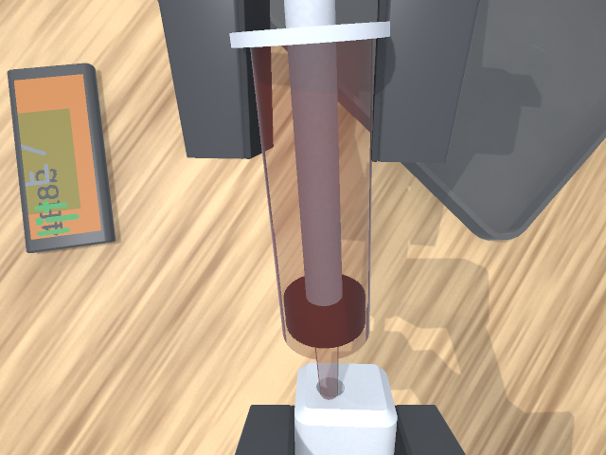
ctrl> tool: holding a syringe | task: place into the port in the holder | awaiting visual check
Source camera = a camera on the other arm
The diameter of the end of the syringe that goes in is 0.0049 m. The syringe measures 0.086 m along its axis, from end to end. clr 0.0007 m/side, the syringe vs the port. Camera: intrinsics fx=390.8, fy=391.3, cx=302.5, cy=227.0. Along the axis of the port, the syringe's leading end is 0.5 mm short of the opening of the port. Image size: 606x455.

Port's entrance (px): (330, 386)
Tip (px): (329, 392)
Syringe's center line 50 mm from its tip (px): (318, 172)
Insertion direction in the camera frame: [0.00, 0.95, 0.31]
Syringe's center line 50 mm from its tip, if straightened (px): (334, 161)
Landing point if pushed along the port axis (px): (328, 393)
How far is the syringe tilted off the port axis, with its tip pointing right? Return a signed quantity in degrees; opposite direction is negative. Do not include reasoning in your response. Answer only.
3
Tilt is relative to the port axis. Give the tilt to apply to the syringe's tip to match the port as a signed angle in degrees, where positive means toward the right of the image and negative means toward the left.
-3°
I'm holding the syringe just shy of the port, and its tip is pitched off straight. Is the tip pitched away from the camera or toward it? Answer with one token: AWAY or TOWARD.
AWAY
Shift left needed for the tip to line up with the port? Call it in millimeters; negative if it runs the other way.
-0.3
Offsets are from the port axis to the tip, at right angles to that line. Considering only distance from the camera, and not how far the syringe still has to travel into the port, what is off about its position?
It is too close to the camera
